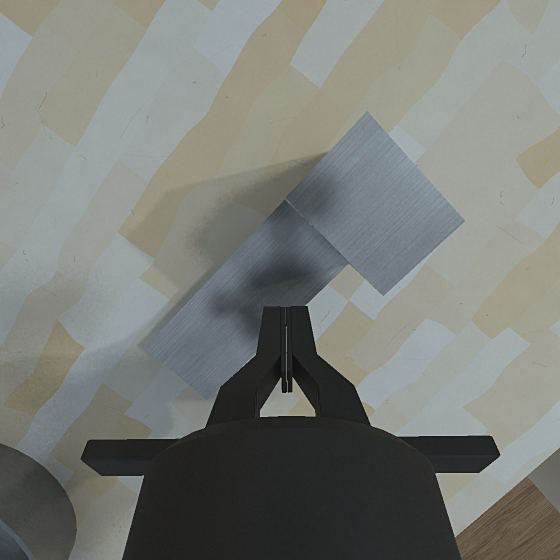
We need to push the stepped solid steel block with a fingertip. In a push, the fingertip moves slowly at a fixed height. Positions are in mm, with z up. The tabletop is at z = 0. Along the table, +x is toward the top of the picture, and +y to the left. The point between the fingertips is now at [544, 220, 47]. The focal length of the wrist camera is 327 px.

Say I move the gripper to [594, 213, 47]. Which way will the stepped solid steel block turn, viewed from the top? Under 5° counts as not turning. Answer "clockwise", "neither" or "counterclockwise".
neither

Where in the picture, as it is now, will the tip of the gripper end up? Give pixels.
[305, 198]
